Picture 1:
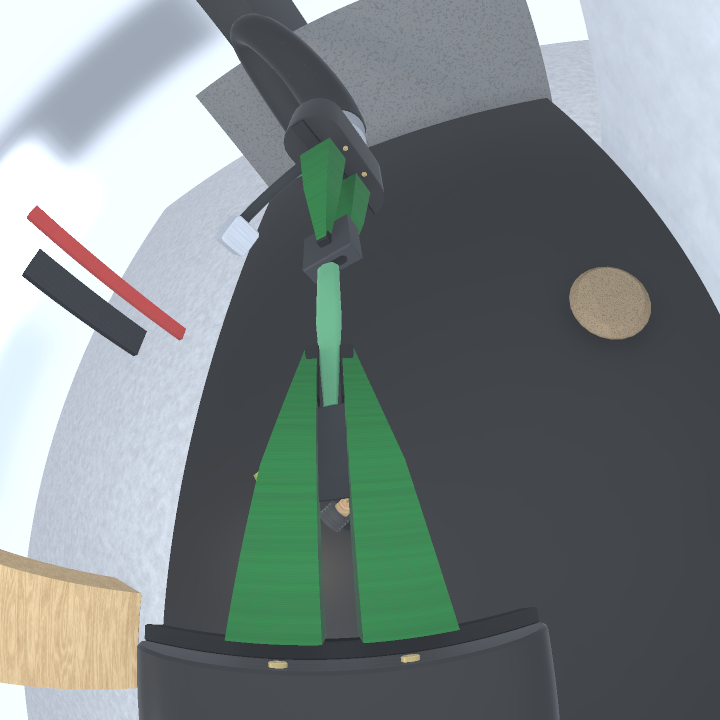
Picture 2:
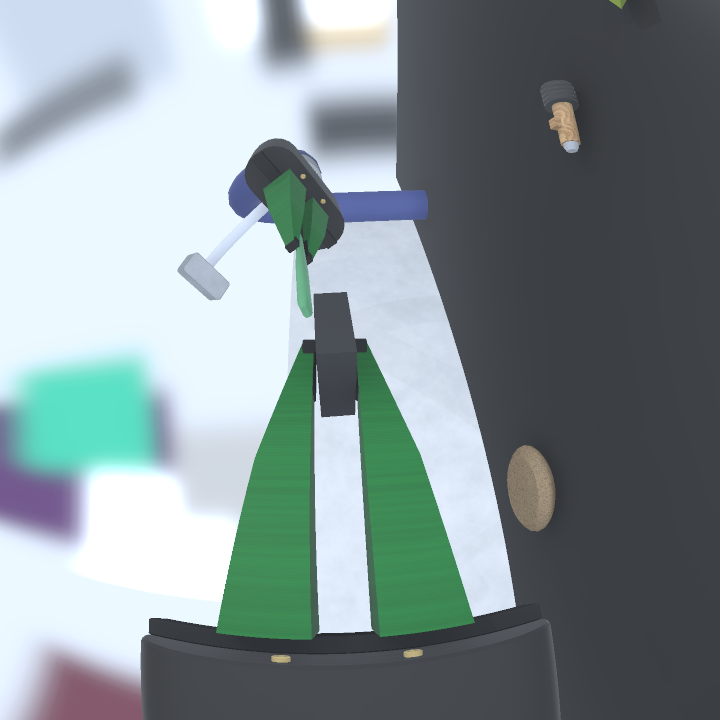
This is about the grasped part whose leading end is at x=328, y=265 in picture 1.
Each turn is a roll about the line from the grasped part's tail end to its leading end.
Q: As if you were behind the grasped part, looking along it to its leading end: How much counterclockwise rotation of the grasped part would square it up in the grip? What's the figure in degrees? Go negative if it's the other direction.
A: -17
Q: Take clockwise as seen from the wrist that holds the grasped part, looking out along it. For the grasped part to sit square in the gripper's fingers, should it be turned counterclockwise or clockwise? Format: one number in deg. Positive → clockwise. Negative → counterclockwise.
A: 17
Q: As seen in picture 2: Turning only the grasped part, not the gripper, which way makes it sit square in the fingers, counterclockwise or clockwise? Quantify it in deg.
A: Counterclockwise, 17°
